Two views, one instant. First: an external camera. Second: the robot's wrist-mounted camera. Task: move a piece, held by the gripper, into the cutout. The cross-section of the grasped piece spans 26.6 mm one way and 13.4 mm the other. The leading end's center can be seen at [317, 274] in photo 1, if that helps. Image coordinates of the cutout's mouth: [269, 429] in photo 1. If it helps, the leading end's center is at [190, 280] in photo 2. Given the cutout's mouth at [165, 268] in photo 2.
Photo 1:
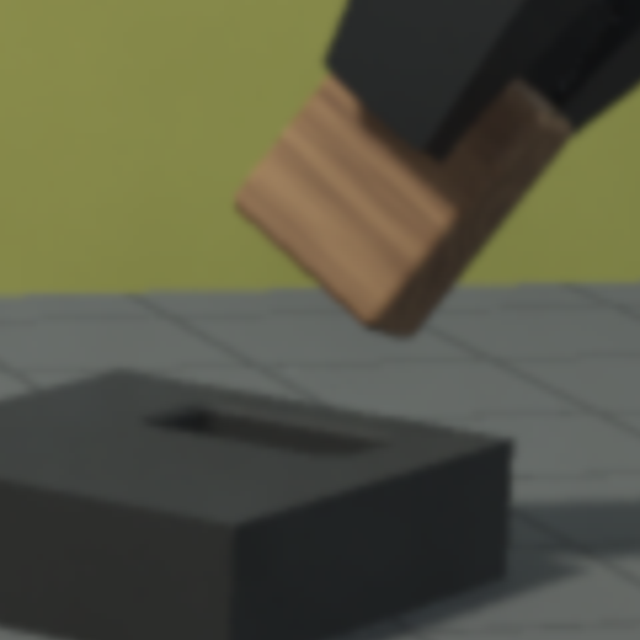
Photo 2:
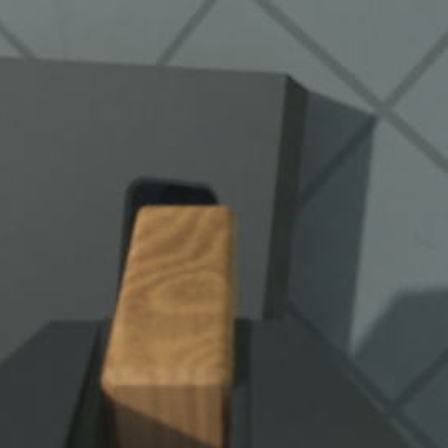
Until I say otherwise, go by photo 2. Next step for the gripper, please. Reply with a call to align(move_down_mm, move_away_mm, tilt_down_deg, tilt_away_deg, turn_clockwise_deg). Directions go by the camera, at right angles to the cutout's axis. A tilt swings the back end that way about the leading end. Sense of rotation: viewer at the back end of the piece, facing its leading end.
align(-2.7, 10.7, -34, 8, 1)

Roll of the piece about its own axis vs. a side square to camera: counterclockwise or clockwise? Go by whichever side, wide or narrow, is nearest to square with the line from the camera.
counterclockwise

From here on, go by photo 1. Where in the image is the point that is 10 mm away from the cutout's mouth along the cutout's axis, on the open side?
[273, 350]

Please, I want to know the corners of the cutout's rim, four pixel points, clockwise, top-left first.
[136, 421], [206, 402], [401, 437], [335, 457]

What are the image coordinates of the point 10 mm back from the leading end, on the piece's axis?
[366, 211]

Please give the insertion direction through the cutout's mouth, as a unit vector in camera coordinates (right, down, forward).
[-0.04, 0.98, 0.21]

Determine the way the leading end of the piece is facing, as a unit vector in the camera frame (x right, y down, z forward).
[-0.60, 0.77, 0.21]

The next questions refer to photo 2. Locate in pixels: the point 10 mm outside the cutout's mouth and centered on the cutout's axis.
[142, 272]

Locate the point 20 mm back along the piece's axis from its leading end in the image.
[181, 374]

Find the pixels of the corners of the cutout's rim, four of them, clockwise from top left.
[130, 180], [217, 188], [201, 357], [116, 344]

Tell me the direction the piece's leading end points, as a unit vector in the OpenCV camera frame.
[0.00, -0.58, 0.82]

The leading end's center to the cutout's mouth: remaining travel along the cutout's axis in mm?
18.0 mm

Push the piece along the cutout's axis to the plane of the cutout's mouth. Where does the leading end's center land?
[227, 271]

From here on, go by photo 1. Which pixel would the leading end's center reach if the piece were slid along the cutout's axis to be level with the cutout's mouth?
[310, 415]

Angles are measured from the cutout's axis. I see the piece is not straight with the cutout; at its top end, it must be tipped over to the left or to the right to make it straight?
It must be tipped to the left.

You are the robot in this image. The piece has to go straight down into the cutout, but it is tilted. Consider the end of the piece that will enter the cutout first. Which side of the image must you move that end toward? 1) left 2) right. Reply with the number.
2
